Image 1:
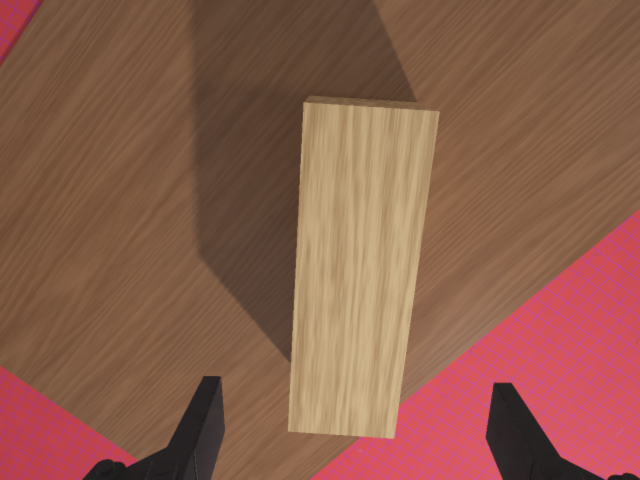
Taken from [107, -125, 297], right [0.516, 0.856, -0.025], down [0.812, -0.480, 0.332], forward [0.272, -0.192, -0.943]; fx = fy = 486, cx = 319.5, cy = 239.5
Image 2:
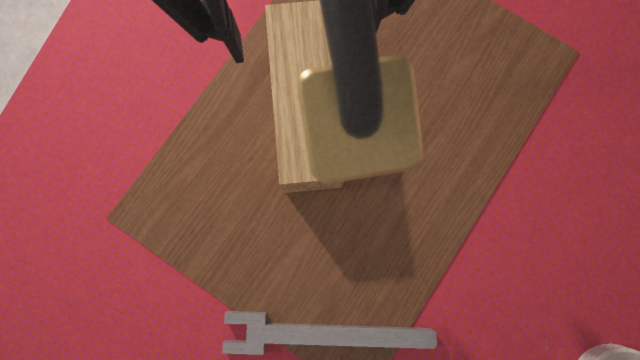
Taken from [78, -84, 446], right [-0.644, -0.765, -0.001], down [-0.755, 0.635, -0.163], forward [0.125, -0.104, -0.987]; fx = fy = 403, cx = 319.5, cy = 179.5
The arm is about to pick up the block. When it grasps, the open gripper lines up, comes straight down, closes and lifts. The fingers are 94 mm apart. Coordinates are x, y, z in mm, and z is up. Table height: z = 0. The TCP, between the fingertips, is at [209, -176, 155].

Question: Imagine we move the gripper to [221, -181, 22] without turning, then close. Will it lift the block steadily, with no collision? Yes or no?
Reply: Yes

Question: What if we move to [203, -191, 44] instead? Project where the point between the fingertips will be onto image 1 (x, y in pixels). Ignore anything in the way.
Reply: [318, 284]

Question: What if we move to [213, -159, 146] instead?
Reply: [399, 381]
